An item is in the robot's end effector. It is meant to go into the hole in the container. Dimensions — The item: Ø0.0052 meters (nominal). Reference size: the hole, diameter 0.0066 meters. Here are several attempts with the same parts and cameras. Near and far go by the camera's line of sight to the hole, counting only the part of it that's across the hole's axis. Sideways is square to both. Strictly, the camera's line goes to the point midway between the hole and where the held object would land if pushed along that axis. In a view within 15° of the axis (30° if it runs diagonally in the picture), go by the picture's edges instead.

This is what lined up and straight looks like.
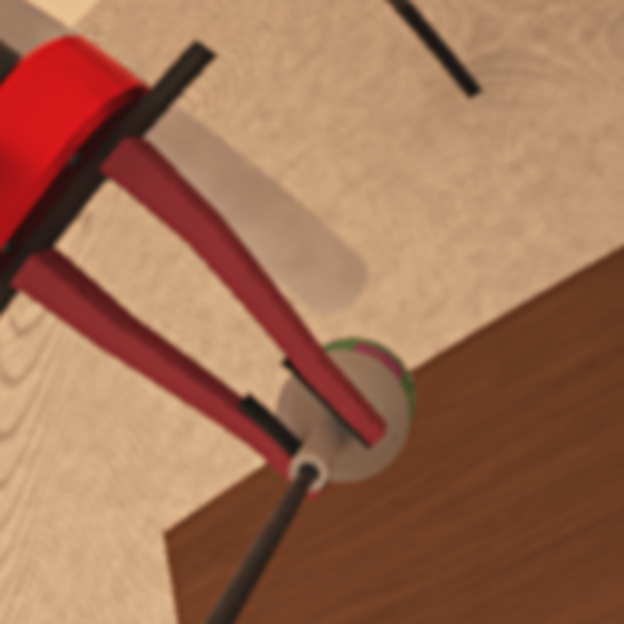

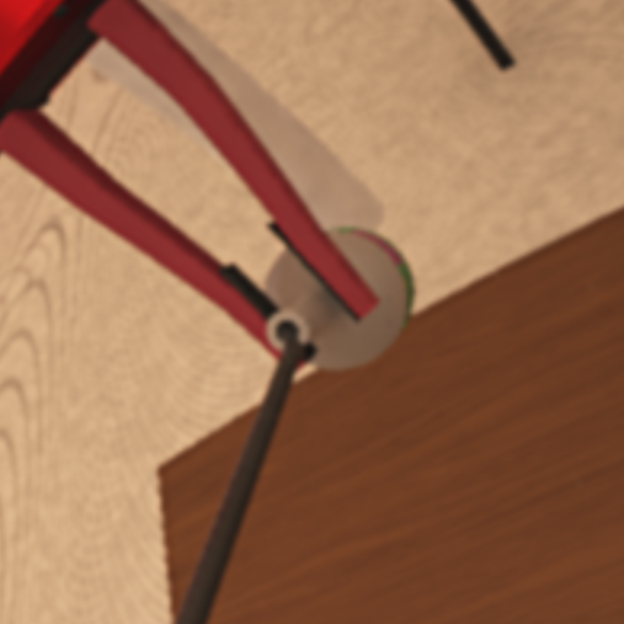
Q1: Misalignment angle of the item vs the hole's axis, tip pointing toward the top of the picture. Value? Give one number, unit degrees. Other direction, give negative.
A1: 17
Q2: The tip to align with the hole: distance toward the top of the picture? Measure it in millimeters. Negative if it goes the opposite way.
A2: 3
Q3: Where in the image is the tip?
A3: [294, 347]
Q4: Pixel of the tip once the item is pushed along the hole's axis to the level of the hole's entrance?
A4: [297, 345]

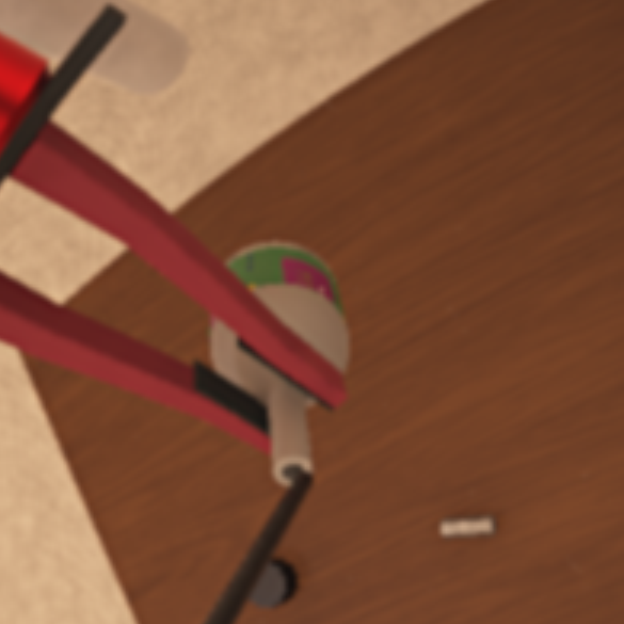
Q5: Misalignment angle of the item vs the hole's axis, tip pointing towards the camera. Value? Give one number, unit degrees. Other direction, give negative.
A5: -24
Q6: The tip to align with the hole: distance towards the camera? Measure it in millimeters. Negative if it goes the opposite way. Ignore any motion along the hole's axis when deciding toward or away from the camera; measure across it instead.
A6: -3
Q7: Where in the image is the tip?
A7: [304, 479]
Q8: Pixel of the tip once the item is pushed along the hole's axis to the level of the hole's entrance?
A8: [302, 462]

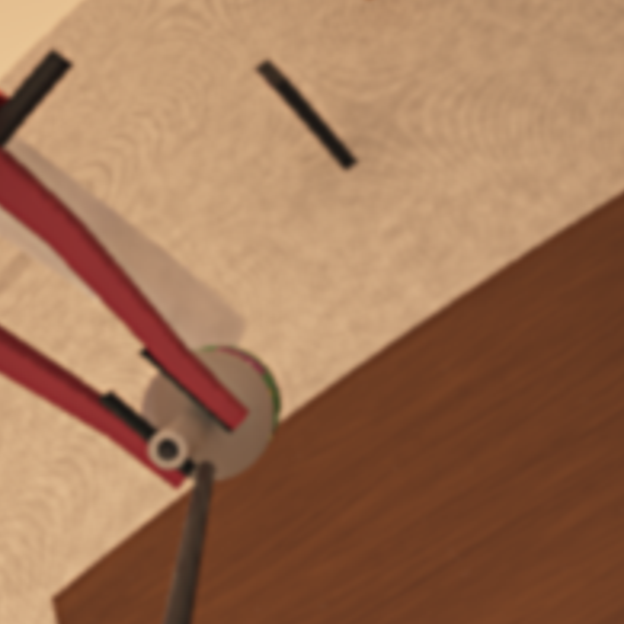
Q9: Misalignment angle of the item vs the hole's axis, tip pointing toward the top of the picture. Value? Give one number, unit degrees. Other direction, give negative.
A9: 6
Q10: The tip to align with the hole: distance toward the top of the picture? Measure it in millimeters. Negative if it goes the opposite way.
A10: 5
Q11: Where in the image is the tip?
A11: [206, 469]
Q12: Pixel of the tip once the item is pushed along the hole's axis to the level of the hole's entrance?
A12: [206, 469]

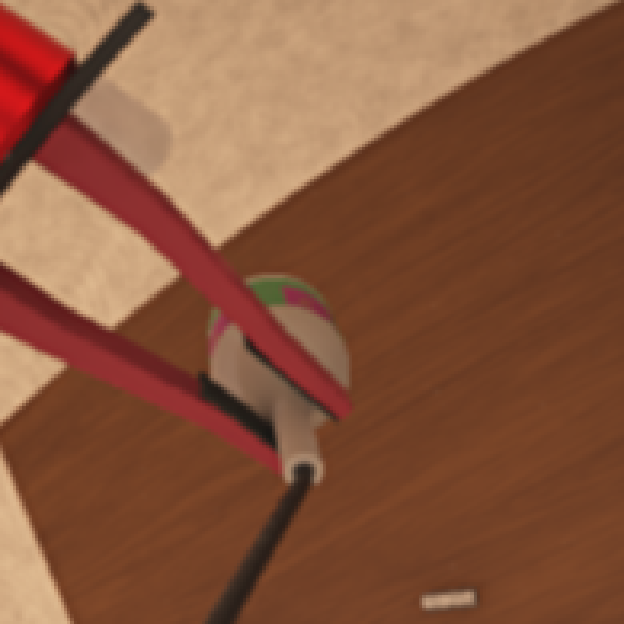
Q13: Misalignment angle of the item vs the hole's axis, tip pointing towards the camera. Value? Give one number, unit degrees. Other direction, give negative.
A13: -17
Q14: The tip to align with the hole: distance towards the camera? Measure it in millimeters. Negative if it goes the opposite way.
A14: 0
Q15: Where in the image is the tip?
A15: [304, 479]
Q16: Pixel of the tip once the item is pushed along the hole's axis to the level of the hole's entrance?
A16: [303, 473]
